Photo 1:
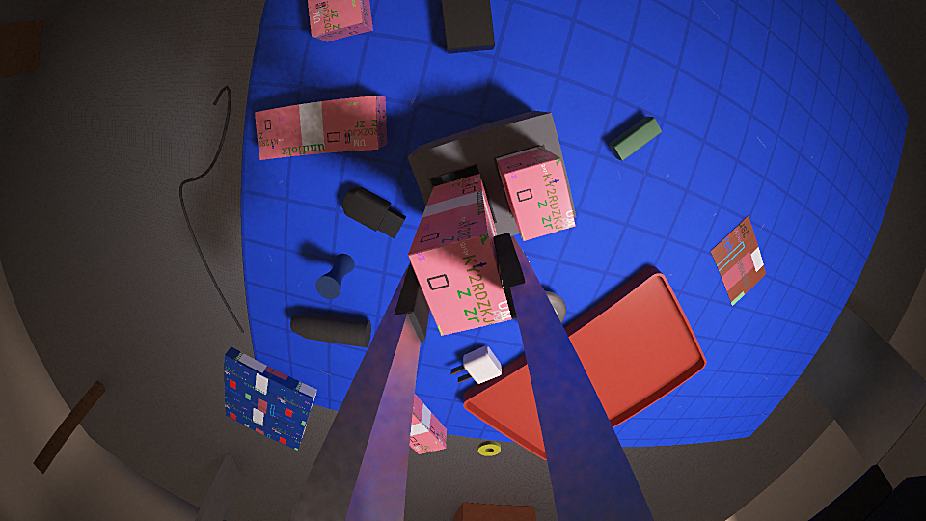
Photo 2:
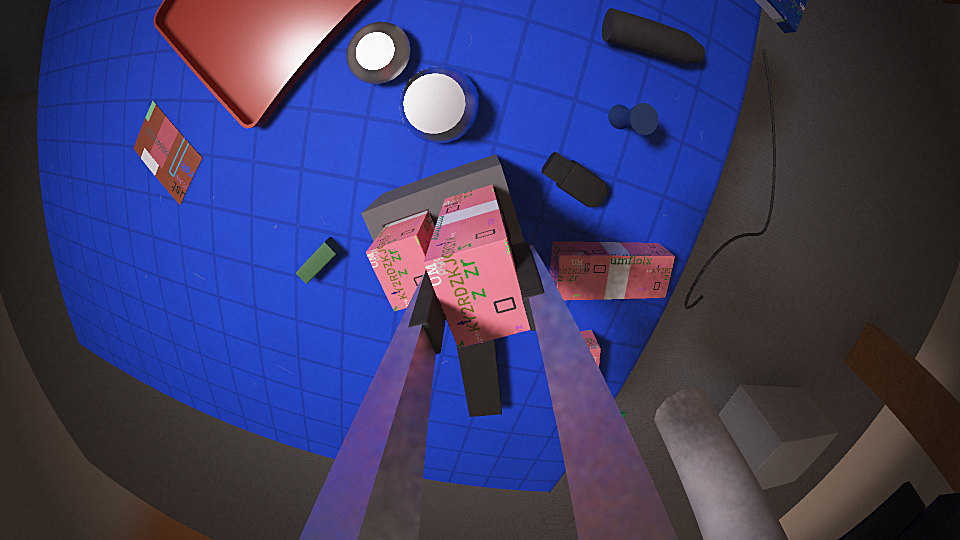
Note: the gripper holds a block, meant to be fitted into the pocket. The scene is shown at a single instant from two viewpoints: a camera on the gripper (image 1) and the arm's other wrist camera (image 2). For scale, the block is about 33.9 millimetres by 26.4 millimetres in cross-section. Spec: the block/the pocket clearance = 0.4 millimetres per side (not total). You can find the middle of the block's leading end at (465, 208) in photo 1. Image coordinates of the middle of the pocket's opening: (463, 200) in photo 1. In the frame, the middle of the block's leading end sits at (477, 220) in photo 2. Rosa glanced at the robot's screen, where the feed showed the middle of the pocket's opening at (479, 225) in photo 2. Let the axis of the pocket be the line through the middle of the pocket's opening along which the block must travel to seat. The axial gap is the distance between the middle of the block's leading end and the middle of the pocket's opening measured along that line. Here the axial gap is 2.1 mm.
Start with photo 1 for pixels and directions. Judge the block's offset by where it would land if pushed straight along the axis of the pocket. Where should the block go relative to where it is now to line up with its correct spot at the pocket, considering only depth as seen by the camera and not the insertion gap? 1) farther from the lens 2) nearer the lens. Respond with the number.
2

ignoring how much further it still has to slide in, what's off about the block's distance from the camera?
it's too far

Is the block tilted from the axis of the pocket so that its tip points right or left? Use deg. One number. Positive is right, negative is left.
1
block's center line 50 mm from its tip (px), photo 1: (464, 243)
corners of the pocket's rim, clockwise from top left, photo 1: (429, 179), (476, 164), (494, 221), (450, 234)
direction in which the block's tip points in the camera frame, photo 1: [0.02, -0.45, 0.90]
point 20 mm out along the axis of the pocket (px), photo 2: (480, 237)
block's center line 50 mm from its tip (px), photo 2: (478, 254)
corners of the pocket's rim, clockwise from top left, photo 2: (446, 204), (494, 189), (512, 246), (466, 260)
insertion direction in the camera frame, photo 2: [-0.01, -0.42, 0.91]
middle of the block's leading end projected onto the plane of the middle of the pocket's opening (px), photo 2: (477, 219)
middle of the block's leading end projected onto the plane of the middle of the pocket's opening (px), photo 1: (465, 206)
